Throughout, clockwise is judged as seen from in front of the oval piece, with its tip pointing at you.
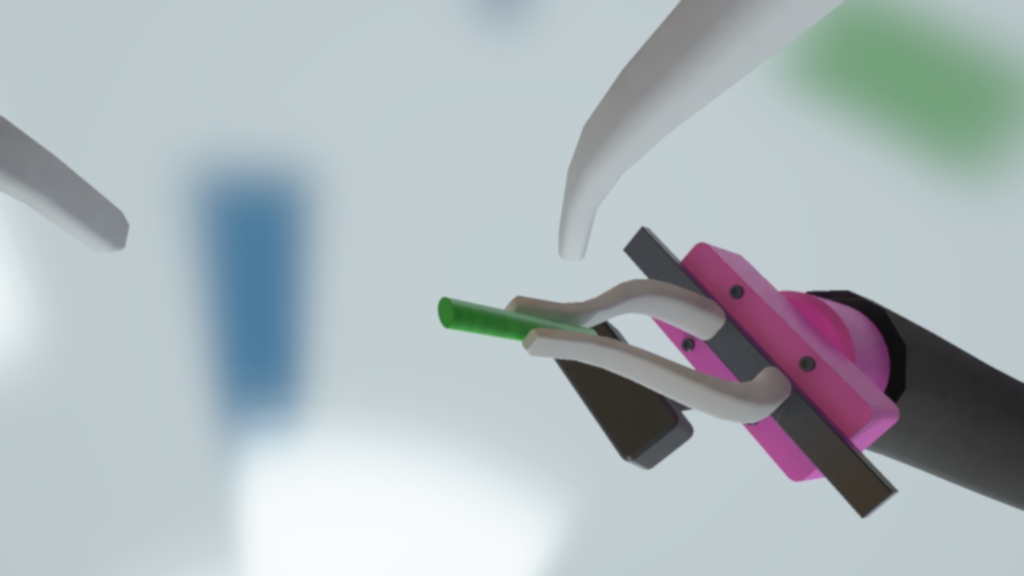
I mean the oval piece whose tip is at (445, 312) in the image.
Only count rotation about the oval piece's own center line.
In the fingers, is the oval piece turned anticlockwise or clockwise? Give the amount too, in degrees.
clockwise, 17 degrees

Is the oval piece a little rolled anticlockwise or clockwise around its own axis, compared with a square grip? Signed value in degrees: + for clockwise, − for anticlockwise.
17
